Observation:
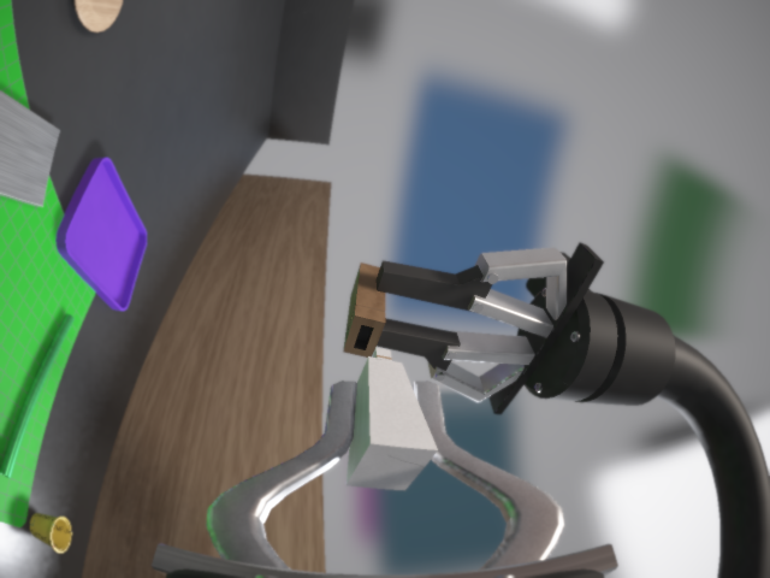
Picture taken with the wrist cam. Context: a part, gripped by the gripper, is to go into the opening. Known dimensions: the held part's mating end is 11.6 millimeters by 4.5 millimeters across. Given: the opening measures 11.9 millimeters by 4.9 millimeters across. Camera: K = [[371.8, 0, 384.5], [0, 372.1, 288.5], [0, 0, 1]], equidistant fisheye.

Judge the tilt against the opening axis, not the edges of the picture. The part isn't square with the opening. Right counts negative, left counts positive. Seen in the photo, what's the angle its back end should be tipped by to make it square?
5.4°
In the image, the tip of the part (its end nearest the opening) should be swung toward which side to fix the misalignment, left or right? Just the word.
right
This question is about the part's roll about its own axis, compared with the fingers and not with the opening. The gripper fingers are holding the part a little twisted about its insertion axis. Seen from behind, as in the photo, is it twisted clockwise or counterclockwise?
Clockwise
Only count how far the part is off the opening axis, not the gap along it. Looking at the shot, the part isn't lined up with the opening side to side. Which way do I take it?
Left
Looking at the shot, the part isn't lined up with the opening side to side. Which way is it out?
Right
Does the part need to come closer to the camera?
No.
